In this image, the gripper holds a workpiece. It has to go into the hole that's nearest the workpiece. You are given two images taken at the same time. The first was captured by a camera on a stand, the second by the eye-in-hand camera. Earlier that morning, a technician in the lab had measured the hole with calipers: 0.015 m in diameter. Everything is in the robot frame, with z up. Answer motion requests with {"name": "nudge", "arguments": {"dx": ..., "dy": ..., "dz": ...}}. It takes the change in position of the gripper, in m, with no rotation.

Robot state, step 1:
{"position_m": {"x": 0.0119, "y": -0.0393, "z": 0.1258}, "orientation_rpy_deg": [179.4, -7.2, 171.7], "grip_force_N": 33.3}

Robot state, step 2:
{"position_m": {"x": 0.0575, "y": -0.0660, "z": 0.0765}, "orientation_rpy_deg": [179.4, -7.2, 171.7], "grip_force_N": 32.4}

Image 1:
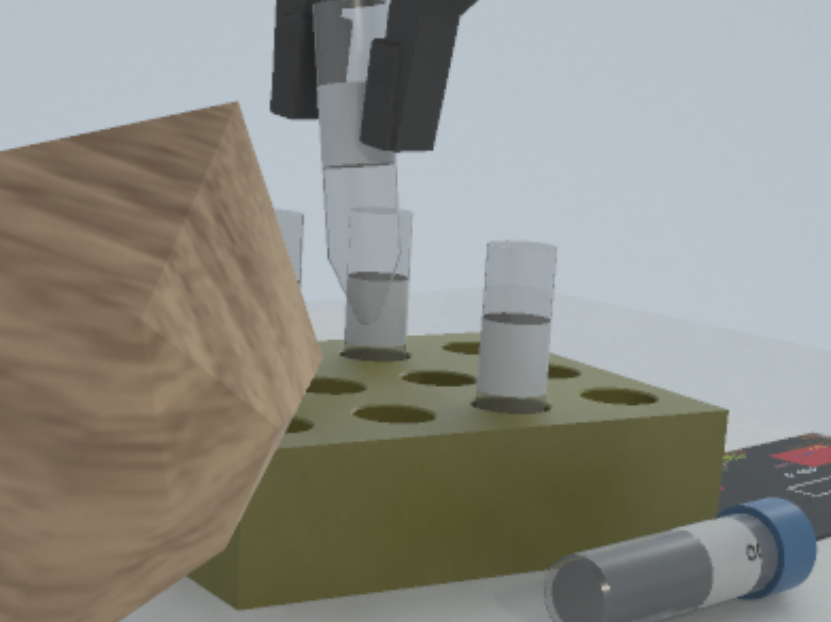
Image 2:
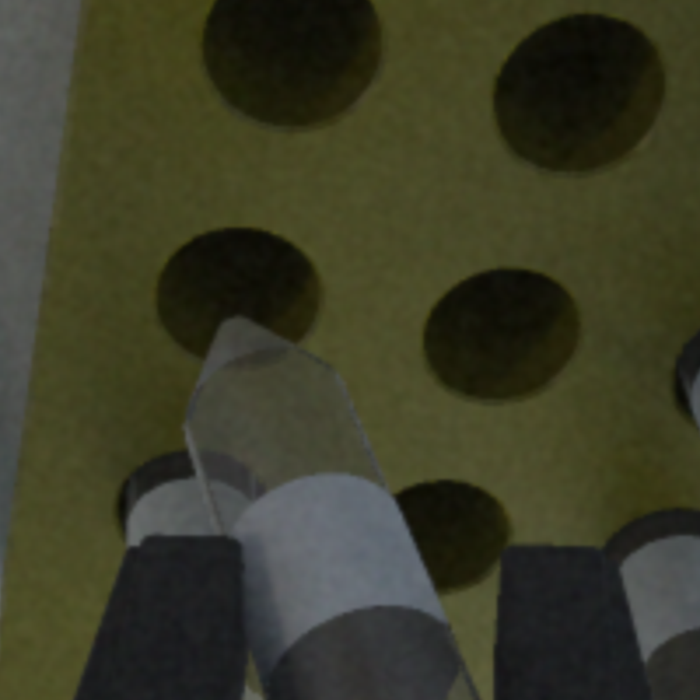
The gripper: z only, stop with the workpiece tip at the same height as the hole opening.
{"name": "nudge", "arguments": {"dx": 0.0000, "dy": 0.0000, "dz": -0.0171}}
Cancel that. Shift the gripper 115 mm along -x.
{"name": "nudge", "arguments": {"dx": -0.1150, "dy": 0.0000, "dz": 0.0000}}
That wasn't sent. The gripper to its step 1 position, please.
{"name": "nudge", "arguments": {"dx": -0.0456, "dy": 0.0267, "dz": 0.0493}}
